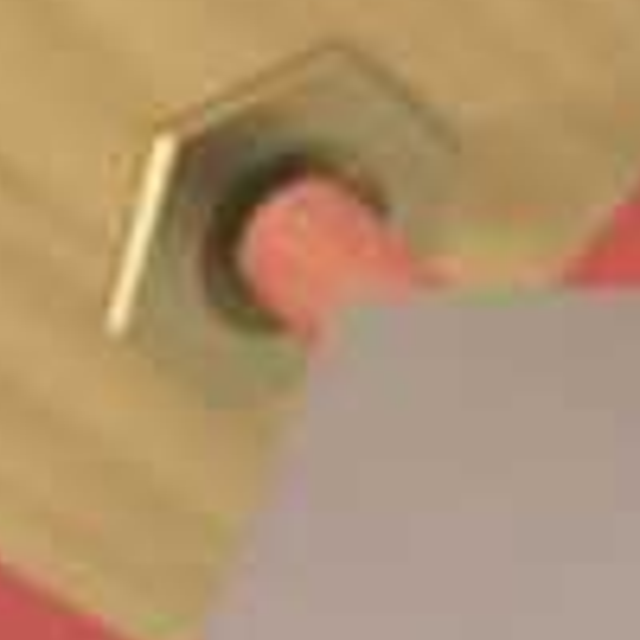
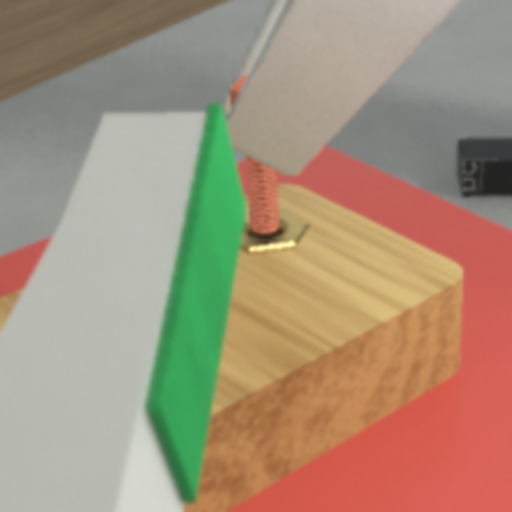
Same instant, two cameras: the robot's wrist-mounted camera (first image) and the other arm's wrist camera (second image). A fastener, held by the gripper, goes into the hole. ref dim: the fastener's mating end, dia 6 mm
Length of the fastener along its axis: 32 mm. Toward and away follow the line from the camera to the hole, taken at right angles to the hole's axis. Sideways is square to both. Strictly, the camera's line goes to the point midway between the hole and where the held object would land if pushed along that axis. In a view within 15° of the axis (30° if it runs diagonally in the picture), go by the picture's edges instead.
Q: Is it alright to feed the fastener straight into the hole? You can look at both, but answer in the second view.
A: Yes. It's lined up and straight, so guide it straight in.
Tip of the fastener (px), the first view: (298, 240)
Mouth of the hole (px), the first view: (295, 239)
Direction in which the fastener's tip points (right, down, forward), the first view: [-0.54, -0.38, 0.75]
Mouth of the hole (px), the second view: (265, 227)
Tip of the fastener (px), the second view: (264, 226)
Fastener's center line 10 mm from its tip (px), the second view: (262, 183)
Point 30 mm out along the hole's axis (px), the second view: (258, 91)
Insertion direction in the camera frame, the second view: [-0.03, 0.87, 0.50]
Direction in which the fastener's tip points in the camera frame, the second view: [-0.03, 0.86, 0.50]
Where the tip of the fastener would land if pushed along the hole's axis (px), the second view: (264, 227)
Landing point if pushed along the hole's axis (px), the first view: (296, 239)
